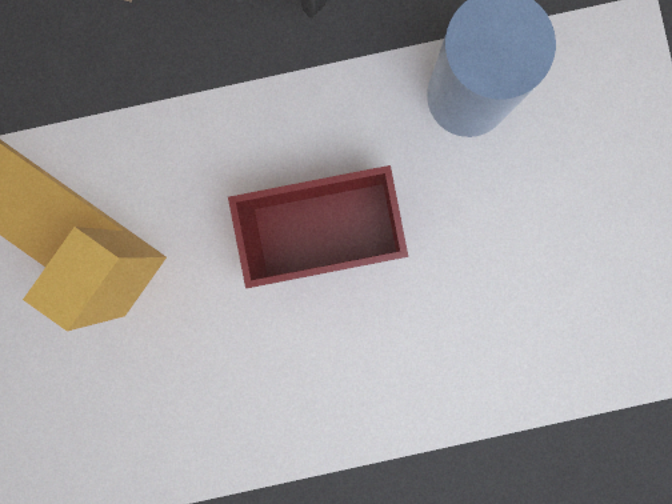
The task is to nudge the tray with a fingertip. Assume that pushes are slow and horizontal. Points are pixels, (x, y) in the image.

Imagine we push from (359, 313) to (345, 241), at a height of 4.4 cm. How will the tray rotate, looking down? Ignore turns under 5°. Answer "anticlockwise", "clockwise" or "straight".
anticlockwise
